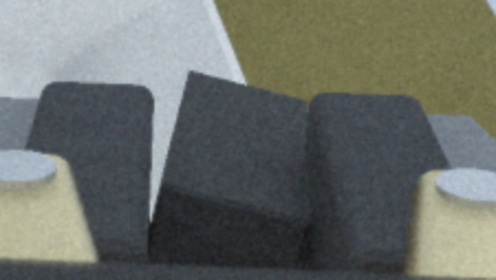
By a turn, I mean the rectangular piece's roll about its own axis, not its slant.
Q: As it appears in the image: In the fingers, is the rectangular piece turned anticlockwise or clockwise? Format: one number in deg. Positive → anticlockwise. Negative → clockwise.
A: -12

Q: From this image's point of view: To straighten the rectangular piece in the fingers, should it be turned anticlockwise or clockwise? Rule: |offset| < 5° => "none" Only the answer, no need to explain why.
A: anticlockwise

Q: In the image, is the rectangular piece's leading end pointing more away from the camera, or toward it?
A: away

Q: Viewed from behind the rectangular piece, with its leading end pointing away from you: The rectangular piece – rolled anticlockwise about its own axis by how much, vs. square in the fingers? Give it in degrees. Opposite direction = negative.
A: -12

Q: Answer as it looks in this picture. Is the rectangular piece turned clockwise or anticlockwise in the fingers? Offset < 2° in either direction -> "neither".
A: clockwise
